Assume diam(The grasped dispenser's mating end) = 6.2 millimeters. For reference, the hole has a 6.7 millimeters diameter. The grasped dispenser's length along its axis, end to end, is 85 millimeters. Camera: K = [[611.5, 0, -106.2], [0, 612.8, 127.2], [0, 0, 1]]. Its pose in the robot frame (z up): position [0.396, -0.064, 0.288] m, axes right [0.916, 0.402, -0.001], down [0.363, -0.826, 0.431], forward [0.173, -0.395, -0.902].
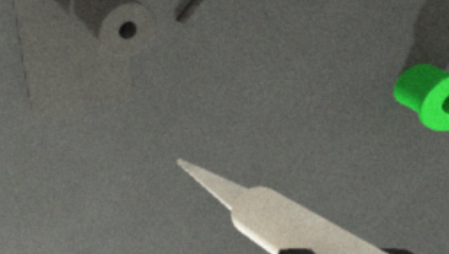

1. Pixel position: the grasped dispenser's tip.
[179, 161]
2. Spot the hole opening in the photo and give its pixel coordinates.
[127, 30]
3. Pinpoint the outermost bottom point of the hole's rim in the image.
[126, 39]
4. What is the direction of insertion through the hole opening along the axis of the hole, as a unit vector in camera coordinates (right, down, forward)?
[0.00, -0.43, 0.90]
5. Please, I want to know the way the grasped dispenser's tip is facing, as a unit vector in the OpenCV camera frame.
[0.02, -0.22, 0.97]
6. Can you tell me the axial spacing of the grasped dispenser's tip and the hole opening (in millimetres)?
81.3 mm
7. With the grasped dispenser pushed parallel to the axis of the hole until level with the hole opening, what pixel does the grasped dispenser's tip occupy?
[87, 56]
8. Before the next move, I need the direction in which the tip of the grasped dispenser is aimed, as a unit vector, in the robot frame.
[0.10, -0.19, -0.98]
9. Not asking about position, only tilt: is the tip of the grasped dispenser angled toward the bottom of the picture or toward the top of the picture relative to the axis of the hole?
down
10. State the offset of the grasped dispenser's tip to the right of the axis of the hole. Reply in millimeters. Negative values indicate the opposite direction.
-13.3
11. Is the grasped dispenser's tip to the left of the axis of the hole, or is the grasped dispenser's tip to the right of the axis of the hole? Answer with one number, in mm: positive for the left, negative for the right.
13.3
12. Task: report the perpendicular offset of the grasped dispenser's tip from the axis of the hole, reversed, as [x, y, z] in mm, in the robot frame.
[8.3, 14.4, 0.0]
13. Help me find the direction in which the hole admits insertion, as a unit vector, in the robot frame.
[0.00, 0.00, -1.00]
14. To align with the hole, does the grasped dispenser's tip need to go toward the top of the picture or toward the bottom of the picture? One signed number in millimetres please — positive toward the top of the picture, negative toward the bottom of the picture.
9.8
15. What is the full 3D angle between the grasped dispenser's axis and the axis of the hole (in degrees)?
13 degrees
